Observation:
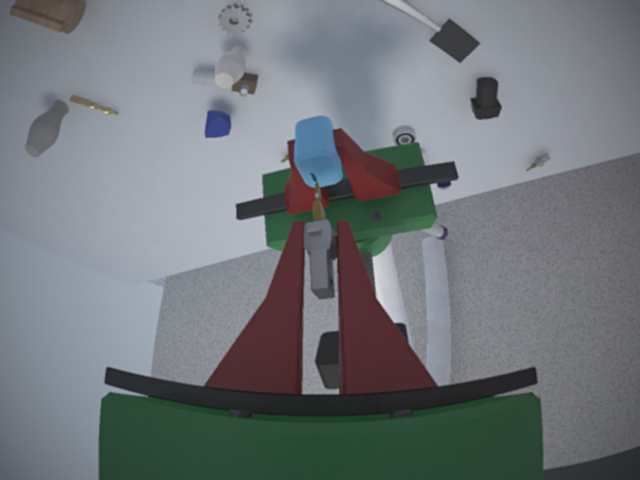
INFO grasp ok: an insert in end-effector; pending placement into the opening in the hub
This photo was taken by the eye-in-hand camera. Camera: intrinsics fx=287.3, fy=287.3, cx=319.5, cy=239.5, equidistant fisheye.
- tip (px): (317, 182)
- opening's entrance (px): (313, 177)
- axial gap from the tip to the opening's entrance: 3.0 mm
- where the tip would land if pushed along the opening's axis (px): (317, 176)
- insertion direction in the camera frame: [-0.05, -0.90, 0.43]

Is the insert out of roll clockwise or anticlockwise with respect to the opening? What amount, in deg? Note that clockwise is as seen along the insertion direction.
Hard to tell from this view: somewhere between 10.0° clockwise and 18.0° anticlockwise. I'd look again from closer, or from another side.

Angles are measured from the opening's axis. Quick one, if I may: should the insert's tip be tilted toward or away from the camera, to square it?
Toward
